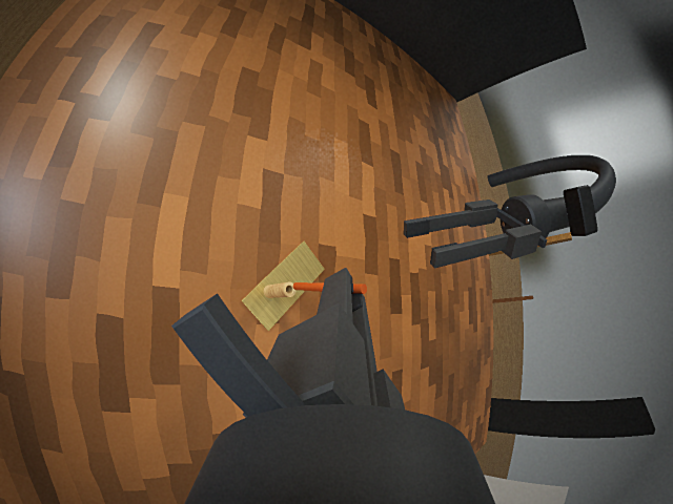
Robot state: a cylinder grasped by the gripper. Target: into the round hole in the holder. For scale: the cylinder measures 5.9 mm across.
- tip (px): (295, 286)
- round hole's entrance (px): (289, 289)
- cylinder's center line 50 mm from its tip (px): (345, 288)
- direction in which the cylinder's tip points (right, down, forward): [-0.72, 0.06, 0.69]
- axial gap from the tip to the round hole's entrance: 5.0 mm
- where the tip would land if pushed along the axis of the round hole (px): (292, 286)

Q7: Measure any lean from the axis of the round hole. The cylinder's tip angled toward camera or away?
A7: toward

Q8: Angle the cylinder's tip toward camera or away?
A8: away

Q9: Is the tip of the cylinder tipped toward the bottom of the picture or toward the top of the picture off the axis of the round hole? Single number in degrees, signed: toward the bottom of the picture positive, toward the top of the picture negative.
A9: -6
